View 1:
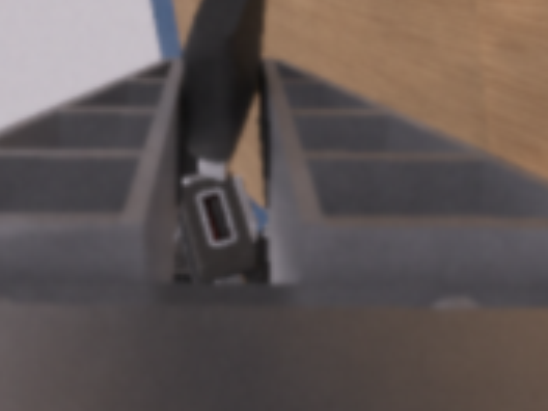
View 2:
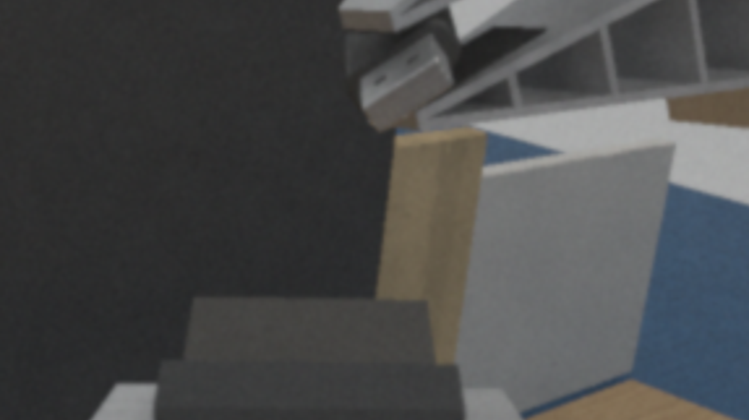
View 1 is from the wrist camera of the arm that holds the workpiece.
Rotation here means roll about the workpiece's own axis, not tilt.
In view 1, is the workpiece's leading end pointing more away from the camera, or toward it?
Away
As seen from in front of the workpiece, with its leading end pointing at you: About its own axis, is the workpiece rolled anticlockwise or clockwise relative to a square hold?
Anticlockwise
